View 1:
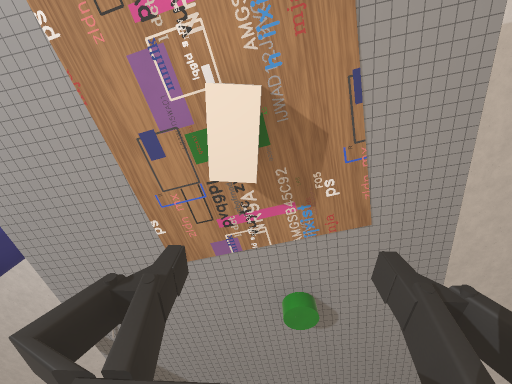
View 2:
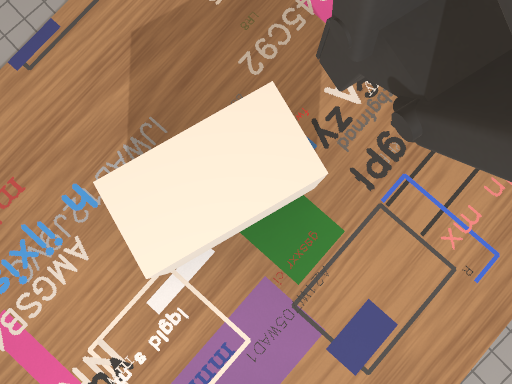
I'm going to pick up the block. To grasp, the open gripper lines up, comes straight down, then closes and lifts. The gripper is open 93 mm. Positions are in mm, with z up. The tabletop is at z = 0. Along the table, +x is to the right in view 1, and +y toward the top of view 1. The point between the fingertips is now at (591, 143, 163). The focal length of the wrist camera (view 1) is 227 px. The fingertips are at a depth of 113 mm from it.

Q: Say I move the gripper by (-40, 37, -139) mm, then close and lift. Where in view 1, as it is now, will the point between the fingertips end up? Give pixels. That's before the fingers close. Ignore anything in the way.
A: (232, 131)

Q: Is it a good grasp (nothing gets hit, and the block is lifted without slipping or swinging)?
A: Yes.

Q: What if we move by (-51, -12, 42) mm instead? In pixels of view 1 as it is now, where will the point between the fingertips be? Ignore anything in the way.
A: (144, 367)

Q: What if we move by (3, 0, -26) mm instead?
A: (282, 231)

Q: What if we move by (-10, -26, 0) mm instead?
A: (259, 298)

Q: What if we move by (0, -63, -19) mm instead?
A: (274, 312)

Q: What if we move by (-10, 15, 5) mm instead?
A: (259, 245)

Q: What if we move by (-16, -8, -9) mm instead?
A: (249, 261)

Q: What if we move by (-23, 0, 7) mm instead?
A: (231, 271)

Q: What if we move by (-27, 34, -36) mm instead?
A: (232, 171)
